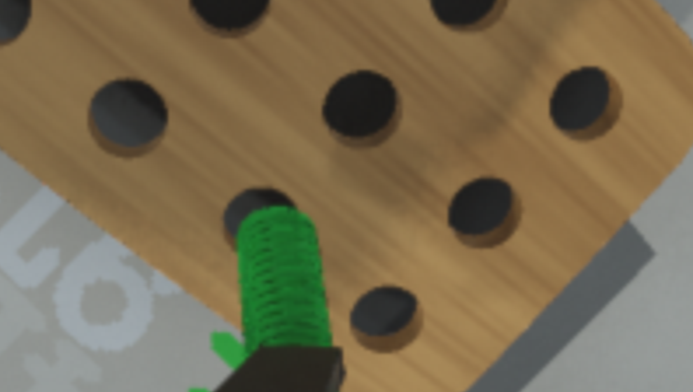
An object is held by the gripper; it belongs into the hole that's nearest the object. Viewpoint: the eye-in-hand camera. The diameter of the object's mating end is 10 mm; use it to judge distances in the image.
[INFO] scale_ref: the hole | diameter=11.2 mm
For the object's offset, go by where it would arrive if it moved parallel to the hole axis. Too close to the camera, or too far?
Too close.
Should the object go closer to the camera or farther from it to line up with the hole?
Farther
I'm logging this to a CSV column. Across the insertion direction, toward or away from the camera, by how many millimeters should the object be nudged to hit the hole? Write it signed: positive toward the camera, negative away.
-7
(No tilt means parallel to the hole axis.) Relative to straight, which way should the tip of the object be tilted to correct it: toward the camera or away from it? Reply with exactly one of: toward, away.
away
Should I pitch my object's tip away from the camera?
Yes.
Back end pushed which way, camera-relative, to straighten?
Toward the camera.
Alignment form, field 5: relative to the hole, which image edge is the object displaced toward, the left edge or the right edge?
Right edge
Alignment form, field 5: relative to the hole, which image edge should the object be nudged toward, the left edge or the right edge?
Left edge
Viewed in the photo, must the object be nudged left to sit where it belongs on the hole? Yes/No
Yes
